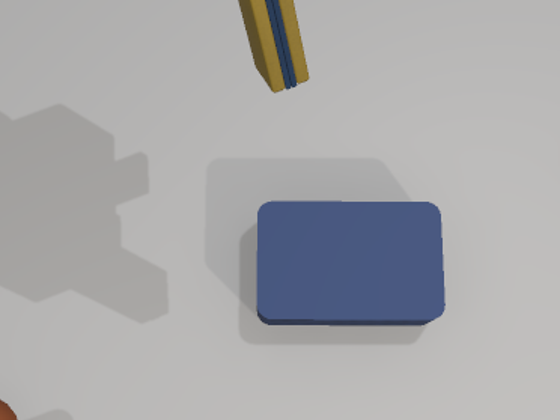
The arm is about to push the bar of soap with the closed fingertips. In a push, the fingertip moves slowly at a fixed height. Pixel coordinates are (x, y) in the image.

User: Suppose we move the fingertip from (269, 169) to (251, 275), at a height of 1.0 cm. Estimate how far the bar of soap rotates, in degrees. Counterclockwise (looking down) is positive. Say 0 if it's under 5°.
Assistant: 33
